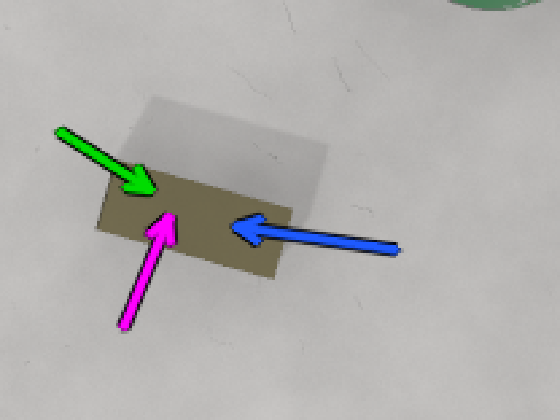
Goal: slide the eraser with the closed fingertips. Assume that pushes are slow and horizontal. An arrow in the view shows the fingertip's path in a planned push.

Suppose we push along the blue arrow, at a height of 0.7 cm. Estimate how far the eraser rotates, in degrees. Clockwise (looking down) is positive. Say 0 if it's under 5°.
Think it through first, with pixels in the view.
The push goes from [395, 249] to [237, 226].
In the view, it goes mostly left.
The center of mass is at [193, 219].
The push's line passes through the center of mass.
Pushing left, through the center of mass, slides it with almost no turn.
Answer: 0
